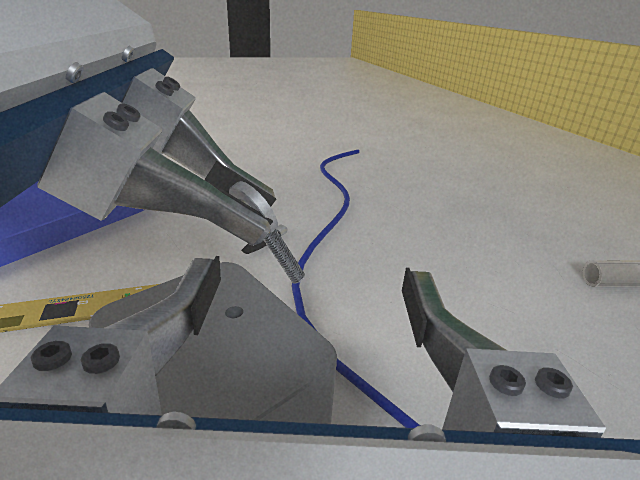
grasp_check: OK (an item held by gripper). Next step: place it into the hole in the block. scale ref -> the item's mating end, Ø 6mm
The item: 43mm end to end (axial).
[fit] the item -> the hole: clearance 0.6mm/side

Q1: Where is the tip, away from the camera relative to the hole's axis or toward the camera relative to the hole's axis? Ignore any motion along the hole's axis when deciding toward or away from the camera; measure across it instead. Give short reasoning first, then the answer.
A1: Tip at (298, 278), hole at (234, 312)
Gap along the axis ≈ 18.5 mm
Pushed straight in, it lands at (297, 315)
Its miss has a component of 7.4 px toward the camera
Scale that way ≈ 1.7 px/mm
Offset = 7.4 / 1.7 = 4.4 mm
=> Toward
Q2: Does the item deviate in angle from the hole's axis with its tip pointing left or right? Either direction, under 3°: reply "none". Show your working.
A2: Tip at (298, 278)
30 mm back along its center line: (256, 214)
If it were straight, that would be at (300, 206)
The difference has a component of 43.1 px left
At about 2.98 px/mm, that's 43.1 / 2.98 = 14.5 mm
Its back end leans asin(14.5 / 30) = 29° that way, so its tip points right
=> Right
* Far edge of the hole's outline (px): (234, 306)
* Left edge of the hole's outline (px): (225, 312)
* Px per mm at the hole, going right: 2.6
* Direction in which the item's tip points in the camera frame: [0.44, 0.76, 0.47]
